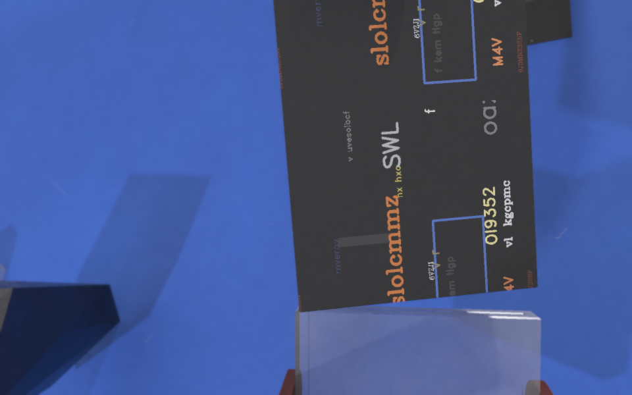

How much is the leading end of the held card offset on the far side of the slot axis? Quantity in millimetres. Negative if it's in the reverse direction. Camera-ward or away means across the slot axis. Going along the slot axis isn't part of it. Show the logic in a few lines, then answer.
Tip at x=420, y=299, slot at x=413, y=310
Gap along the axis ≈ 6.8 mm
Pushed straight in, it lands at x=420, y=330
Its miss has a component of 19.1 px toward the camera
Scale that way ≈ 1.04 px/mm
Offset = 19.1 / 1.04 = 18.4 mm
=> -18.4
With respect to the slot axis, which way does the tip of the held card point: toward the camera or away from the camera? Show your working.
If it were straight, the held card would be seen about 78° from end-on
It's seen about 73° from end-on
Its back end leans 78 - 73 = 5° toward the camera, so its tip points away from the camera
=> Away
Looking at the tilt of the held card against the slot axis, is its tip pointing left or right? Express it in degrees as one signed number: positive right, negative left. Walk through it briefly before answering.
Tip at x=420, y=299
50 mm back along its center line: x=405, y=70
If it were straight, that would be at x=422, y=73
The difference has a component of 16.1 px left
At about 4.7 px/mm, that's 16.1 / 4.7 = 3.4 mm
Its back end leans asin(3.4 / 50) = 4° that way, so its tip points right
=> 4
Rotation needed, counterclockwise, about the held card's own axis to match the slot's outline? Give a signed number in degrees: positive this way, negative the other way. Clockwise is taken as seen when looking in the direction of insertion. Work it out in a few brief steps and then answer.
Across its tip, its midline runs from x=305, y=311 to x=530, y=287
Matched to the slot, that would run from x=306, y=304 to x=540, y=294
So it's rolled about 12° counterclockwise
=> -12
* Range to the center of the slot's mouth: 13.9 cm
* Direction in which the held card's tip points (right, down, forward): [0.08, 0.99, 0.08]
